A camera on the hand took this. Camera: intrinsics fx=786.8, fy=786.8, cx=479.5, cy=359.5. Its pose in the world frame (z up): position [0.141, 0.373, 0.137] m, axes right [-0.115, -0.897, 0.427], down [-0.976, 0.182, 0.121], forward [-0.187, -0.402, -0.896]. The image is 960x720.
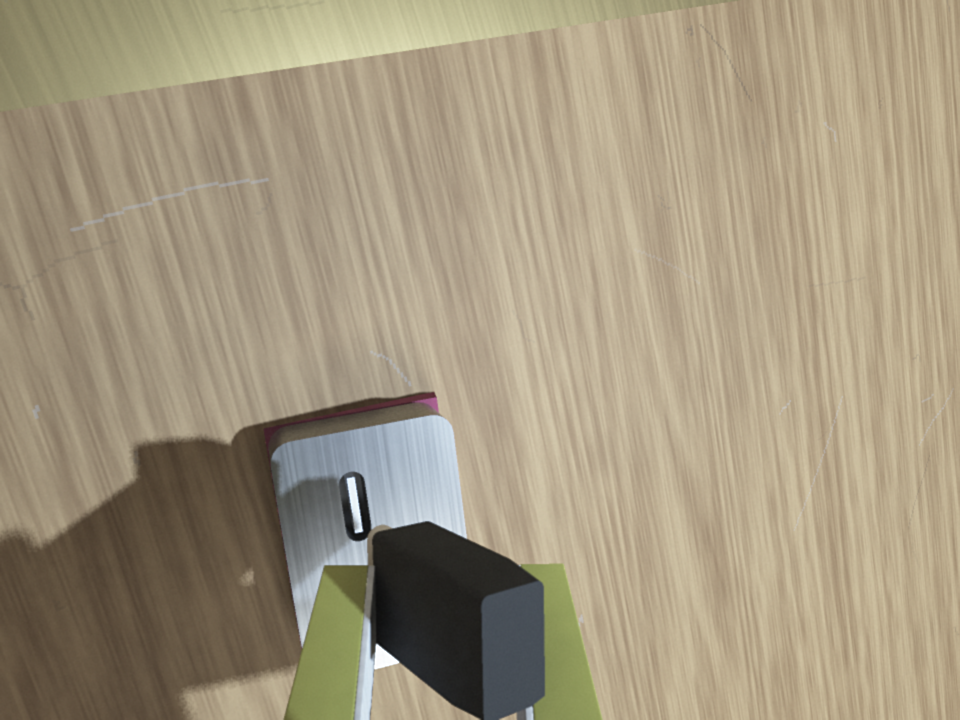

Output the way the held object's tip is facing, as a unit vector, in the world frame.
[-0.02, 0.16, -0.99]

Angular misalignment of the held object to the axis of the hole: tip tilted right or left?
Left

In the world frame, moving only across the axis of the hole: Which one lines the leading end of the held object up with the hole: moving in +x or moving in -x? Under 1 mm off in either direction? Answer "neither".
neither

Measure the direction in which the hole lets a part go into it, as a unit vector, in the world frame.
[0.00, -0.15, -0.99]

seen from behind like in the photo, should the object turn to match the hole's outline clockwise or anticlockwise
anticlockwise

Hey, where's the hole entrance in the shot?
(355, 506)

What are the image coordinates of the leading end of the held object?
(380, 567)

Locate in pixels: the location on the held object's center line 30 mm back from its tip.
(511, 649)

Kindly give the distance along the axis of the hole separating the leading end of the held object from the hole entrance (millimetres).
25.6 mm

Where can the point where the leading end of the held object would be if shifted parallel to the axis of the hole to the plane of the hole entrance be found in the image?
(355, 506)

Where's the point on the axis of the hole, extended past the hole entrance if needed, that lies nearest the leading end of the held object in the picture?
(380, 567)

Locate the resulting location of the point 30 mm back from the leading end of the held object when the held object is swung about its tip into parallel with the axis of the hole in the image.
(429, 685)
